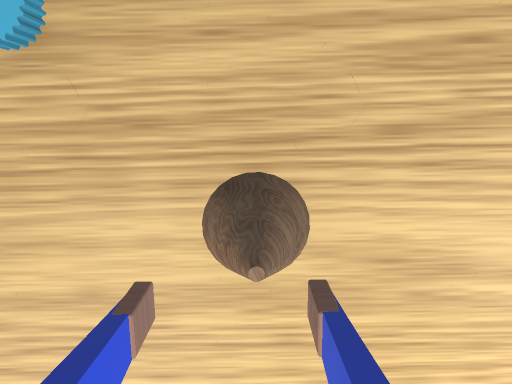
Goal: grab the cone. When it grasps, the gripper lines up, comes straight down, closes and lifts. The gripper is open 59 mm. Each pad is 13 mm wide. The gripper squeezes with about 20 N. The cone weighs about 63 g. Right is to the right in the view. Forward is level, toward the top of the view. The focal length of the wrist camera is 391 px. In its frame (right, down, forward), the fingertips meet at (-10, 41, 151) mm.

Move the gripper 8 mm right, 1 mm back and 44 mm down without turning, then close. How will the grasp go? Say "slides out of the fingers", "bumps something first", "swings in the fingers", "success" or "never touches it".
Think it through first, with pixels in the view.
Open fingertips: (192, 261) and (311, 259)
Their height above the table: 54 mm
Way in: clear.
The fingers overlap it by 24 mm from their tips.
Width at the pads: 25 mm
Once gripped, the pads press on it about 20° from head-on.
Weight: about 63 g
Center of mass: (256, 235), 3 mm horizontally from the middle of where it's gripped
The pads can hold that.
Answer: success

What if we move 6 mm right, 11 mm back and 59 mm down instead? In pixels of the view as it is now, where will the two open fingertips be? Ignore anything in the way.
(193, 268) and (303, 267)

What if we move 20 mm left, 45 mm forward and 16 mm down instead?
(110, 178) and (256, 177)

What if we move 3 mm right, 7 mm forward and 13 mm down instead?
(169, 270) and (312, 268)

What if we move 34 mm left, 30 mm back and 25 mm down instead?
(98, 336) and (225, 334)

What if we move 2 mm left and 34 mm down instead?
(168, 267) and (294, 265)

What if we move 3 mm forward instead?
(154, 293) and (307, 291)

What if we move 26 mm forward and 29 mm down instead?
(168, 216) and (300, 214)
